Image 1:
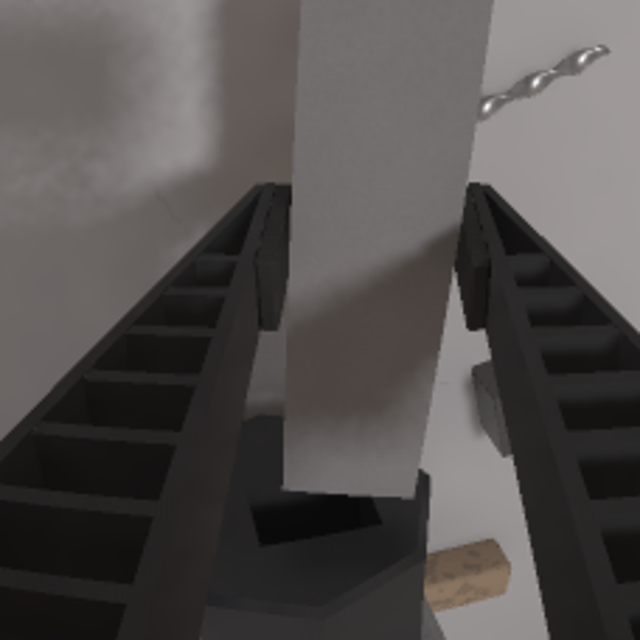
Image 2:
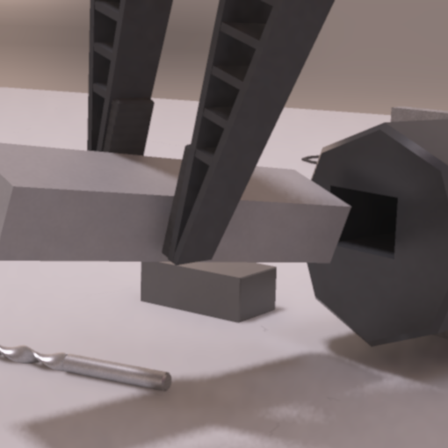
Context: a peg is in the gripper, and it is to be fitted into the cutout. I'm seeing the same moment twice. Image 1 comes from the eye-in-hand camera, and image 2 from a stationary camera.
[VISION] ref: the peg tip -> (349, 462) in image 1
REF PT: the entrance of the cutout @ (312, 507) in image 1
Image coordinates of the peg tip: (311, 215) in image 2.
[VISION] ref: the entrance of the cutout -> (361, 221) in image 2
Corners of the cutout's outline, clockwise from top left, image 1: (245, 490), (359, 470), (383, 523), (260, 547)
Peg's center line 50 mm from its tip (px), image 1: (373, 217)
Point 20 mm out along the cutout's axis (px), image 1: (307, 424)
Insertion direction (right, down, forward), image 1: [0.00, 0.94, 0.33]
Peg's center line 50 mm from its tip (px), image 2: (144, 206)
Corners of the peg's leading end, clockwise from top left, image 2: (294, 169), (351, 206), (330, 262), (275, 223)
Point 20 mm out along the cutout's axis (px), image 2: (305, 229)
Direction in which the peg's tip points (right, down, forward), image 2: [0.73, 0.02, 0.69]
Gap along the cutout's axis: 11.0 mm
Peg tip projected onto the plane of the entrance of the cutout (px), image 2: (342, 211)
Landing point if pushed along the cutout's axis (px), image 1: (350, 506)
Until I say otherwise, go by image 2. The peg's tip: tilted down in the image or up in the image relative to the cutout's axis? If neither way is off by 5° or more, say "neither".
Down
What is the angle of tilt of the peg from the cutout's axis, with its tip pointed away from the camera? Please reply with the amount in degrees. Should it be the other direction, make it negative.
-1
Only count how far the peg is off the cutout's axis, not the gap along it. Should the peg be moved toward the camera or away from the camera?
toward the camera
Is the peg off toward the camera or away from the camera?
away from the camera
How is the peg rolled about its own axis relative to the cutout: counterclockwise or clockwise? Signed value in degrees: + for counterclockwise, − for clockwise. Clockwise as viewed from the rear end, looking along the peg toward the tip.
-17
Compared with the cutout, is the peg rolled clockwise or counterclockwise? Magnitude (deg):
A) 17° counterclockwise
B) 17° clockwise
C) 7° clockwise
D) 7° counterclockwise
B
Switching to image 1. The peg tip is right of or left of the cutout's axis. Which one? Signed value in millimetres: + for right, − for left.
6.9
